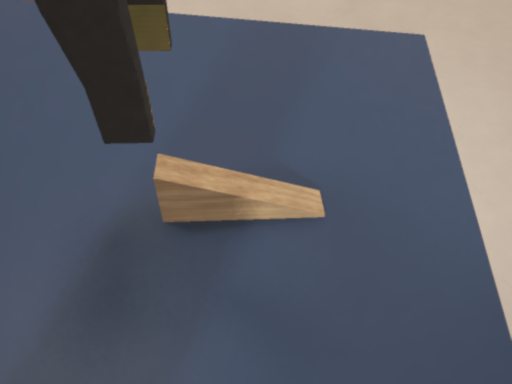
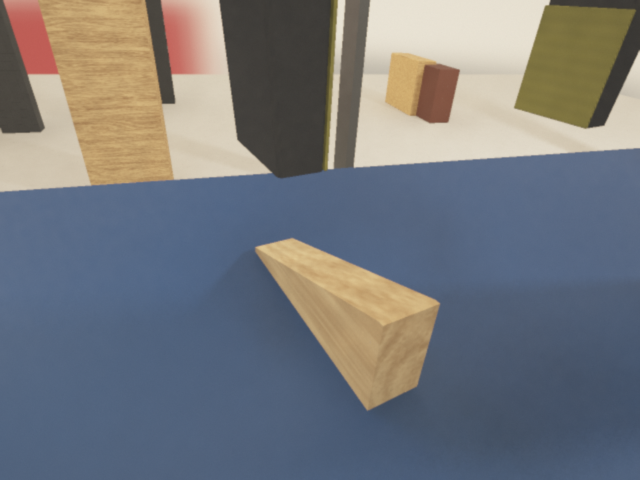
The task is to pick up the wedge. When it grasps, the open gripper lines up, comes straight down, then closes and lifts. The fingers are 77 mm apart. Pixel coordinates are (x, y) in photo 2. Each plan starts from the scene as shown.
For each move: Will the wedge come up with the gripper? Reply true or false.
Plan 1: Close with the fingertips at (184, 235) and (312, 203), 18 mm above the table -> false
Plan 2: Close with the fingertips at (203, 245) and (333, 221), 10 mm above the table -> false
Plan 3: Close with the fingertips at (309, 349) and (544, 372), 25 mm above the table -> false
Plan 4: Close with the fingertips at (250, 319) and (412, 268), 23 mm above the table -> true
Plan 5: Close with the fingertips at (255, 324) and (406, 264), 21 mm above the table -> true
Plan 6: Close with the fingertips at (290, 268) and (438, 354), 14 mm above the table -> false
